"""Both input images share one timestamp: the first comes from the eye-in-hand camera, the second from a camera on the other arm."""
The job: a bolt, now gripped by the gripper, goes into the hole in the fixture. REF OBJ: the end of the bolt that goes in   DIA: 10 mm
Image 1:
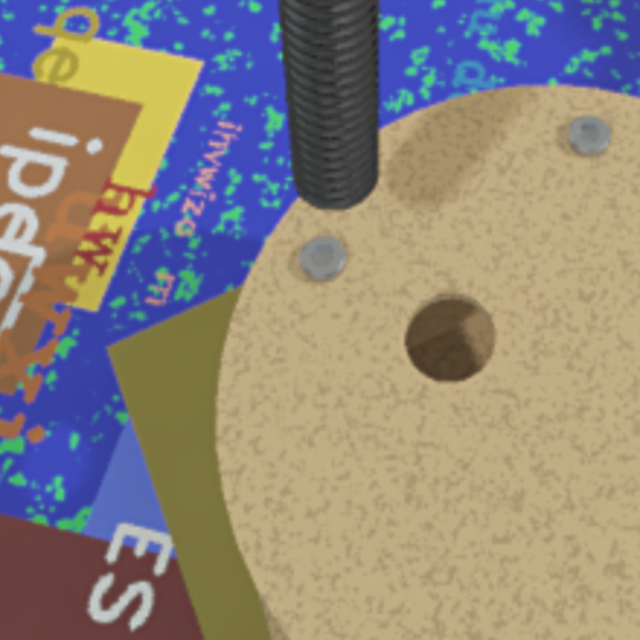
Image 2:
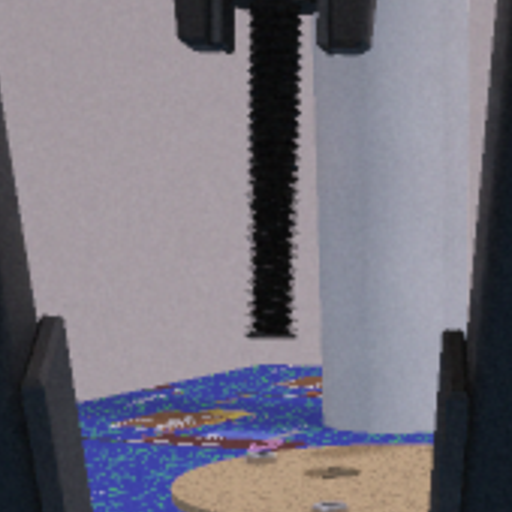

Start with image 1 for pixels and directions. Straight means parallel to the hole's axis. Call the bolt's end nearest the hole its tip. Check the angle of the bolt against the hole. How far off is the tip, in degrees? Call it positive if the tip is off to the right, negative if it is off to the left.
-2.1°

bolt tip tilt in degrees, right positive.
-2.1

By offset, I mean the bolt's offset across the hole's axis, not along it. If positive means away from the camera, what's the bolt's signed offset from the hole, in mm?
+10.0 mm

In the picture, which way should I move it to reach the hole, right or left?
right

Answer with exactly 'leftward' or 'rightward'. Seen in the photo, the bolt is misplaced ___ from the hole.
leftward

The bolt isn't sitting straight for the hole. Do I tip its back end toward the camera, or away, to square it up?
Toward

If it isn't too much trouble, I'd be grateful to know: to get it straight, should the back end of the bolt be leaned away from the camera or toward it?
Toward

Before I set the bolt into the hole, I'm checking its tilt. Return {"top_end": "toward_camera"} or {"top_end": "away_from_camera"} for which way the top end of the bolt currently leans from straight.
{"top_end": "away_from_camera"}
